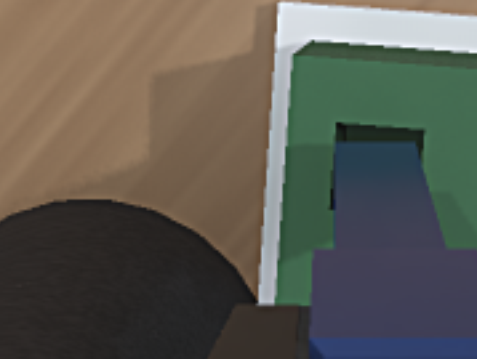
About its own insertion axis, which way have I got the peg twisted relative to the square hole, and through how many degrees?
Counterclockwise, through 4 degrees.

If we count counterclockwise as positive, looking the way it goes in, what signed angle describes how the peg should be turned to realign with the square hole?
-4°

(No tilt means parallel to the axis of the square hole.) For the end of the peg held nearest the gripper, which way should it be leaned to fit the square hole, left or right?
left

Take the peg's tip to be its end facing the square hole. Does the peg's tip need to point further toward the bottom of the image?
Yes

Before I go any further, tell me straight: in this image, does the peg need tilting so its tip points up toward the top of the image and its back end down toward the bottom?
No
